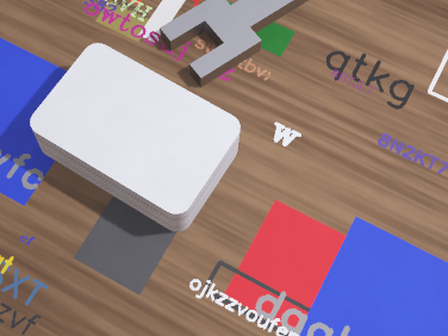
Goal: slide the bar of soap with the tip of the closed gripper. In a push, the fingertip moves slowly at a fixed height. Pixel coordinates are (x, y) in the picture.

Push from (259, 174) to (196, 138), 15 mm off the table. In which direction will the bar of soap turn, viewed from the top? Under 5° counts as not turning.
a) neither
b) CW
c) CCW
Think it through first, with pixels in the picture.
In the picture, it goes mostly left.
The center of mass is at (136, 135).
The push's line passes above the center of mass.
Pushing left, above the center of mass, turns it counterclockwise.
Answer: c
